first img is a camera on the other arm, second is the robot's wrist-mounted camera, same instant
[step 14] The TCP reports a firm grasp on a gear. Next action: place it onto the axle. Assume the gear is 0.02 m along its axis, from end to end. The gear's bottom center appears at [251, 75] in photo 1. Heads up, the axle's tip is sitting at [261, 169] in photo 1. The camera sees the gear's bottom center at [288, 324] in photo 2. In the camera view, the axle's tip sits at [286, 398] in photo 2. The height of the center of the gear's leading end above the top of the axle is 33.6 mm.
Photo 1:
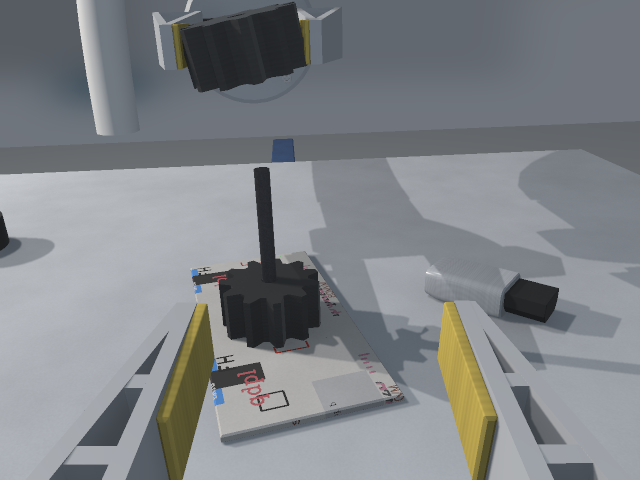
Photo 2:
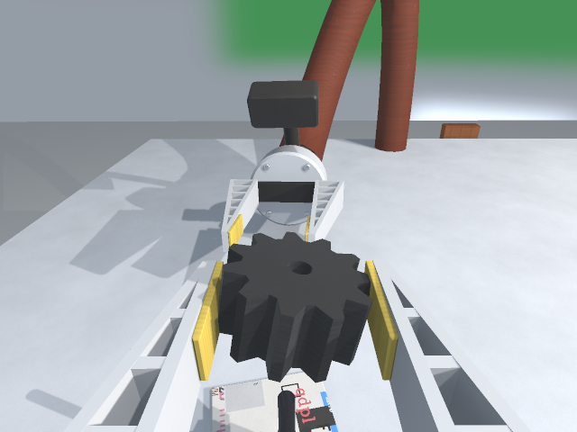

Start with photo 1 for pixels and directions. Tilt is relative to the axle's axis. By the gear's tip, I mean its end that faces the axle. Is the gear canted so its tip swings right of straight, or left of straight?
Right
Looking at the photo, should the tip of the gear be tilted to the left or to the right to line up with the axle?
To the left.
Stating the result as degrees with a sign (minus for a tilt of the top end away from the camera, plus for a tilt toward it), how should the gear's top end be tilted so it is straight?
-3°
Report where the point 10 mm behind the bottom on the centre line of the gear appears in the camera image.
[244, 45]
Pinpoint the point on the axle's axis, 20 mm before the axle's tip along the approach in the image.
[257, 114]
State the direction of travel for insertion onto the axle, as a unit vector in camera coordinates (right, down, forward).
[0.03, 0.92, 0.39]
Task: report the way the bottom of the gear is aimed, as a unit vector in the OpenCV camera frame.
[0.20, 0.87, 0.45]
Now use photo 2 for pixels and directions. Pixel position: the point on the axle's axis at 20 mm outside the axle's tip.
[285, 356]
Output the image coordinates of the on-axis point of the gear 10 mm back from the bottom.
[294, 296]
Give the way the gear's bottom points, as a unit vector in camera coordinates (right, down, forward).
[-0.17, 0.90, 0.41]
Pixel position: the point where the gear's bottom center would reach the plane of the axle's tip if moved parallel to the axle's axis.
[289, 399]
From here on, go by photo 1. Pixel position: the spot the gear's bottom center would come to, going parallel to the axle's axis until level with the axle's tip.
[258, 168]
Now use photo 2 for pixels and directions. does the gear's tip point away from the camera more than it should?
no
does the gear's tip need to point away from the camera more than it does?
yes
